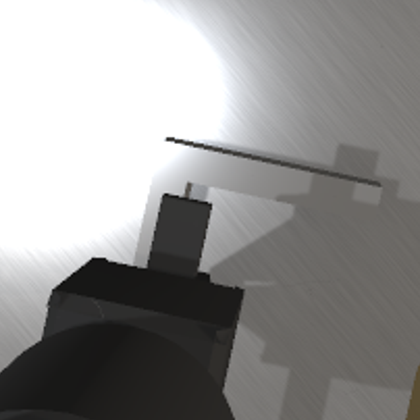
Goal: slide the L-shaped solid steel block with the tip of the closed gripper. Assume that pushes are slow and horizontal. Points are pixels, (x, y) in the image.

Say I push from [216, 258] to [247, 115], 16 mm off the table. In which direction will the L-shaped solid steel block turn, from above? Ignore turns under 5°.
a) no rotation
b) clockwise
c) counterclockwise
a
